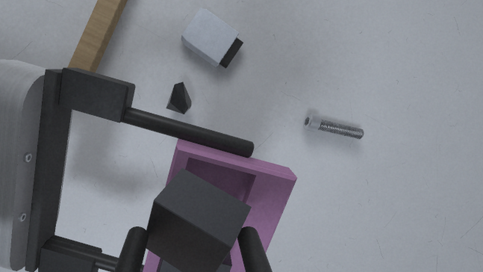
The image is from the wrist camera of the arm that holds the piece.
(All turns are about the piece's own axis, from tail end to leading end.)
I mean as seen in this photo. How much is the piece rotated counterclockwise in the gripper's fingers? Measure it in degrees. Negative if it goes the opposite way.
-16

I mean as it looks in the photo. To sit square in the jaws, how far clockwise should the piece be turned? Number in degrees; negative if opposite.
-16

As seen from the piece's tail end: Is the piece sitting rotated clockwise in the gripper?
yes
